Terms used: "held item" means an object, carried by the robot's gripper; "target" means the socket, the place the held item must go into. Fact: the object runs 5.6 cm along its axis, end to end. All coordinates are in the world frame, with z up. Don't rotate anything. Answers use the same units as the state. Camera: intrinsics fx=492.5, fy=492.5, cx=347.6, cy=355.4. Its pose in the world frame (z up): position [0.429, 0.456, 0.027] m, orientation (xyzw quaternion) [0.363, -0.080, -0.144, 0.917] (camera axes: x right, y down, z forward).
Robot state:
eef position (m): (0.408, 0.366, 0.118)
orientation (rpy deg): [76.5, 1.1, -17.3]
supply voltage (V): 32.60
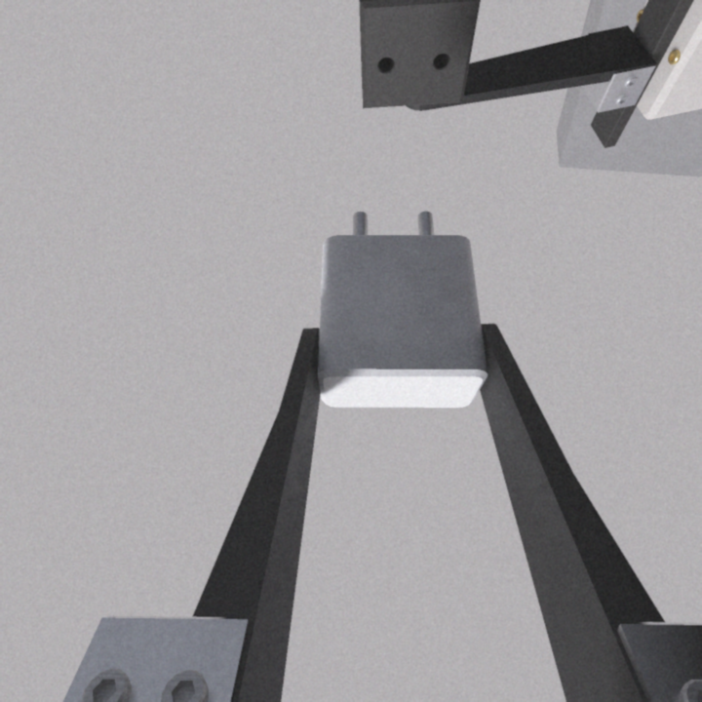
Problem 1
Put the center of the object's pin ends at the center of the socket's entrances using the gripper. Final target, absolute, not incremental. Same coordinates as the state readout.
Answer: (0.398, 0.306, 0.096)
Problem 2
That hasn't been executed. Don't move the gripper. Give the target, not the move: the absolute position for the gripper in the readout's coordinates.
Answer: (0.408, 0.366, 0.118)
